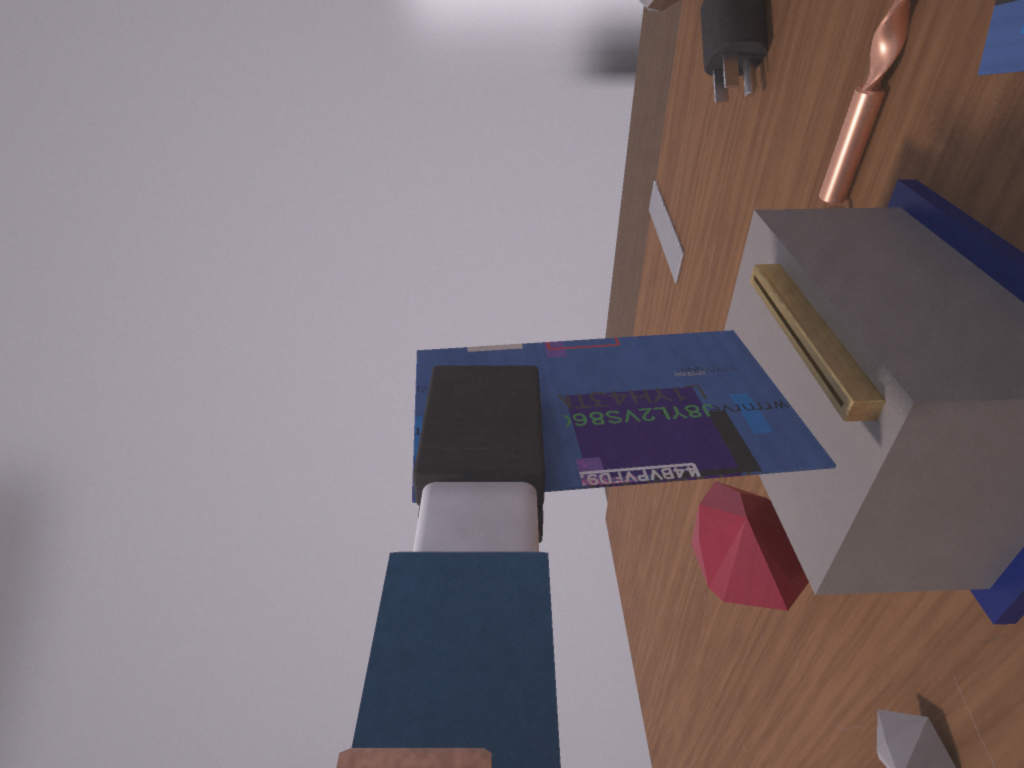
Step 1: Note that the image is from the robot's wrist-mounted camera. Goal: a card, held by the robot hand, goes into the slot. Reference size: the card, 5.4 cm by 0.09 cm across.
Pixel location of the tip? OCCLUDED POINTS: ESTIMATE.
(777, 389)
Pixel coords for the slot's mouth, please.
(792, 332)
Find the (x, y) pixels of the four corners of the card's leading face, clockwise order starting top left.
(736, 332), (833, 460), (832, 463), (735, 335)
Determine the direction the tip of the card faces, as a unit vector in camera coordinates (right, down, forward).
[0.99, -0.07, 0.08]
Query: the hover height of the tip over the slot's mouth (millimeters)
4
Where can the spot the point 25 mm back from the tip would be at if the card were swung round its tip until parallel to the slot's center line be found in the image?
(673, 391)
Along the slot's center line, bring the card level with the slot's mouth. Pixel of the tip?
(796, 388)
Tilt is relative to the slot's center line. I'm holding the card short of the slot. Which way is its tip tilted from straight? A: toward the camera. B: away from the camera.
B
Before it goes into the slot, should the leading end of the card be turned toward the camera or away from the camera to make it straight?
toward
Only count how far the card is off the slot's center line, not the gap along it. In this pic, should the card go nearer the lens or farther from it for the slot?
Farther
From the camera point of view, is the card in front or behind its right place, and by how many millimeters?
In front, 2 mm
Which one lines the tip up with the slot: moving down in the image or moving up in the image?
up
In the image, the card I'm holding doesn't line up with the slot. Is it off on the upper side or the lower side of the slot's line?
lower
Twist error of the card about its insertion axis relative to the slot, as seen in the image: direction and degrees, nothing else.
counterclockwise 3°
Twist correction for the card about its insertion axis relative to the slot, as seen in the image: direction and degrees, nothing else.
clockwise 3°
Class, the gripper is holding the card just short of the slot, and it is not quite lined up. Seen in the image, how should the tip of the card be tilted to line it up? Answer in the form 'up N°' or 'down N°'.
down 2°
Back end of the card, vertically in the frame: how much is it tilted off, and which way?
2°, down
